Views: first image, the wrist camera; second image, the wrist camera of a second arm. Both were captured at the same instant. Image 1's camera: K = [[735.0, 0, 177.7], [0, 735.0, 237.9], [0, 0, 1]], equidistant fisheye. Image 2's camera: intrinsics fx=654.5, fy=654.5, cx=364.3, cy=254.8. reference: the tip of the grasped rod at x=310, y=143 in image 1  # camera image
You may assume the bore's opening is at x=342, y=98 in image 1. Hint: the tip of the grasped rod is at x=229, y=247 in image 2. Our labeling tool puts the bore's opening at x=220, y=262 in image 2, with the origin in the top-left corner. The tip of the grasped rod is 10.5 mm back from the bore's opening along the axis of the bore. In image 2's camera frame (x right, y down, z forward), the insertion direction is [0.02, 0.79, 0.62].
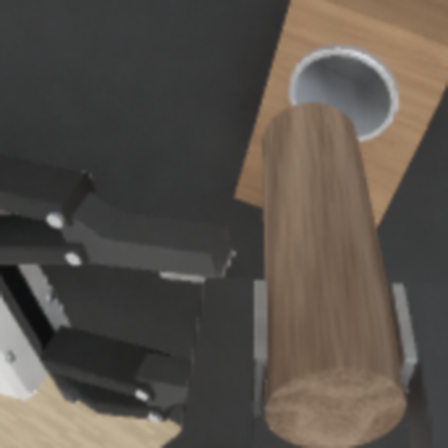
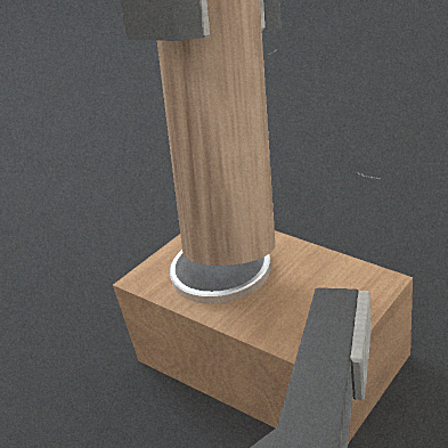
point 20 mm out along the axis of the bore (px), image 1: x=327, y=147
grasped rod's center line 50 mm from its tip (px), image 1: x=326, y=295
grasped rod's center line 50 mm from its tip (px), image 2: x=210, y=39
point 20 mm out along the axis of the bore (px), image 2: x=207, y=200
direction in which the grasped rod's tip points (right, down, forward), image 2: [0.01, 0.93, 0.38]
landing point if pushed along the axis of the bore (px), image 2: x=235, y=279
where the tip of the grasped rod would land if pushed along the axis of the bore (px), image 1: x=318, y=118
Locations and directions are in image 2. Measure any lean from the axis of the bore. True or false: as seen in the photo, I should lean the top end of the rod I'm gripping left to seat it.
True
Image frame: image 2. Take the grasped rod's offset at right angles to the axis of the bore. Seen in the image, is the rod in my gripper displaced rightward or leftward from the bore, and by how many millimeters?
Rightward, 3 mm
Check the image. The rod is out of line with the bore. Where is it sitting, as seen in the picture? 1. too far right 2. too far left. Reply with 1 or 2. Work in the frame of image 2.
1
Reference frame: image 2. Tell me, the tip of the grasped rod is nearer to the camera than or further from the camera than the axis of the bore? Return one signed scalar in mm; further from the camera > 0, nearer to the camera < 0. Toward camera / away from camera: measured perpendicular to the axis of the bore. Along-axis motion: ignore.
-9
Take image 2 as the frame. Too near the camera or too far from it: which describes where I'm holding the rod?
Too near the camera.
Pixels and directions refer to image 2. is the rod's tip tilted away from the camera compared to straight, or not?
no
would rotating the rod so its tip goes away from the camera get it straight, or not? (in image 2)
yes
